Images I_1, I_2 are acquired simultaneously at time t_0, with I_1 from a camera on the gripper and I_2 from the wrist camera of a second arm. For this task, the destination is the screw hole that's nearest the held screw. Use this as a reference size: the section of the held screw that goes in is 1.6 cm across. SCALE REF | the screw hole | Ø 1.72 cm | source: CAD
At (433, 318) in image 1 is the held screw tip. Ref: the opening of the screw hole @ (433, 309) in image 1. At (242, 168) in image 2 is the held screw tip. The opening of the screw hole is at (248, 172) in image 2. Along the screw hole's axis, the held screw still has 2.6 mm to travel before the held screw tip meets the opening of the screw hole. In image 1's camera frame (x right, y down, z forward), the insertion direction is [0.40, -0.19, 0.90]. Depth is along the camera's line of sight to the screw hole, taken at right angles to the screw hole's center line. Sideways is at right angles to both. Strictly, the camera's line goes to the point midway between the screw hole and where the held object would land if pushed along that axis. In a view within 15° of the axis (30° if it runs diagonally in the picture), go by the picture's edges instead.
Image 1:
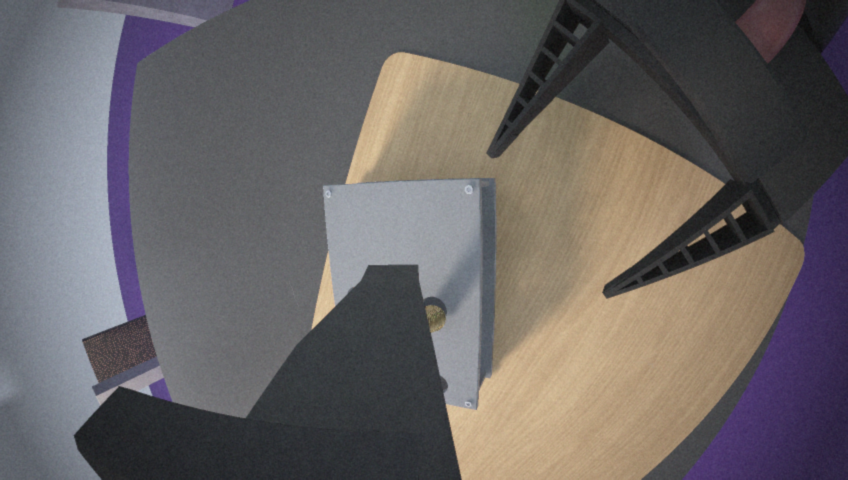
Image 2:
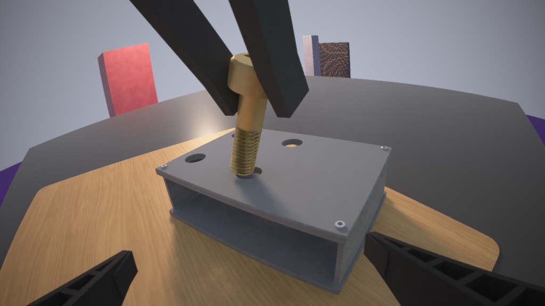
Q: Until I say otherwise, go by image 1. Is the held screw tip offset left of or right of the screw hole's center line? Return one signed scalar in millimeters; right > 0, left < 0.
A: 3.7
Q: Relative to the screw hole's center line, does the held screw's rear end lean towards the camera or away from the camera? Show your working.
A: Leading end at (433, 318)
10 mm back along its center line: (427, 319)
If it were straight, that would be at (427, 325)
The difference has a component of 3.9 px towards the camera
At about 1.44 px/mm, that's 3.9 / 1.44 = 2.7 mm
Its rear end leans asin(2.7 / 10) = 16° that way, so its leading end points away from the camera
So: towards
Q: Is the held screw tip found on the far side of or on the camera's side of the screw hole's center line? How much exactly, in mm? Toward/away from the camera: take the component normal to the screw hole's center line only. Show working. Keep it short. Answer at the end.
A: Image 1: leading end at (433, 318), screw hole at (433, 309)
Image 2: leading end at (242, 168), screw hole at (248, 172)
Let g be the gap along the axis, d the offset away from image 1's camera, and s the offset to the right in image 1
s ≈ 3.7 mm
In image 1 it looks 3.4 mm out along the axis: 0.53 g + 0.85 d - 0.01 s = 3.4
In image 2 it looks 3.3 mm out along the axis: 0.89 g + 0.46 d - 0.05 s = 3.3
Solving: g = 2.7 mm, d = 2.4 mm
So: far side, 2.4 mm
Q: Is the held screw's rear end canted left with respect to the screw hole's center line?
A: yes
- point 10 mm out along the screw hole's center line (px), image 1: (426, 316)
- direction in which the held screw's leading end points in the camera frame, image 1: [0.38, 0.16, 0.91]
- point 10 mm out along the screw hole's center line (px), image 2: (246, 158)
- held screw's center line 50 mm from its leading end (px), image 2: (253, 98)
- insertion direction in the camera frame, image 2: [0.10, 0.91, 0.39]
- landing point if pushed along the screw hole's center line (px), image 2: (242, 172)
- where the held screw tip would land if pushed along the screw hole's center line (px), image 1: (435, 316)
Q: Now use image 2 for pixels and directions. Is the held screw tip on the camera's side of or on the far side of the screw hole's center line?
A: far side
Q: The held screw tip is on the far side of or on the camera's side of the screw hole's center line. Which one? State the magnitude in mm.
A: far side, 2.0 mm
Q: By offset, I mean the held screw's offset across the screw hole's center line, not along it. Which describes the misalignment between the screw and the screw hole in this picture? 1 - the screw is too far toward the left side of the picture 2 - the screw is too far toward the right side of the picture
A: 1
